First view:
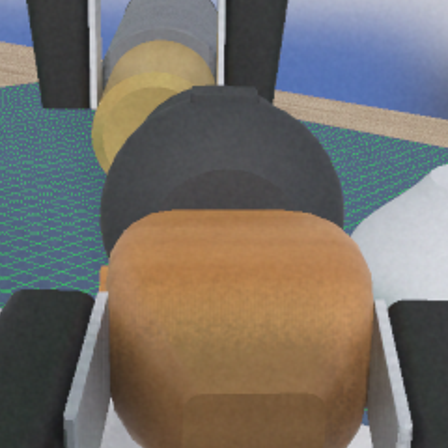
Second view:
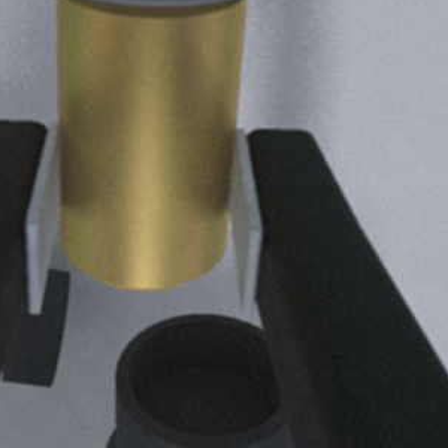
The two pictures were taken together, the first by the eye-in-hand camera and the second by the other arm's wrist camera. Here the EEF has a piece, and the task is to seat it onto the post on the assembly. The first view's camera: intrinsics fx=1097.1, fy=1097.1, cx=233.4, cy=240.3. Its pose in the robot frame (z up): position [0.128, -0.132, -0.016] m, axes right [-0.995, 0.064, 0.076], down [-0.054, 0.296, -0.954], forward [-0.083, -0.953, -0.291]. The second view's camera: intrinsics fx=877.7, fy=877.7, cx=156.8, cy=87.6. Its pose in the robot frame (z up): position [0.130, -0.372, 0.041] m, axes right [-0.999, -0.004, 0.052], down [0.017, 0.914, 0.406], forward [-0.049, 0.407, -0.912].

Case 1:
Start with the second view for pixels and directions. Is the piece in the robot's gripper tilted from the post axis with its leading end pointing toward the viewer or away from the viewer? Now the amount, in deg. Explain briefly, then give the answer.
Leading end at (208, 374)
10 mm back along its center line: (205, 427)
If it were straight, that would be at (203, 427)
The difference has a component of 0.2 px away from the viewer
At about 5.47 px/mm, that's 0.2 / 5.47 = 0.0 mm
Its back end leans asin(0.0 / 10) = 0° that way
=> 0 degrees
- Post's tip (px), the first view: (155, 138)
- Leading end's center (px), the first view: (215, 171)
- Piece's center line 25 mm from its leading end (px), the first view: (223, 225)
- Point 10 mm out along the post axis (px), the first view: (153, 154)
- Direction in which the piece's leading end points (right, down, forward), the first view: [-0.05, -0.33, 0.94]
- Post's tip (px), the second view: (143, 248)
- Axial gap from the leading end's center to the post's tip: 20.6 mm
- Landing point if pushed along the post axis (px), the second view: (217, 251)
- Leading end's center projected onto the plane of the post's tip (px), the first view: (213, 137)
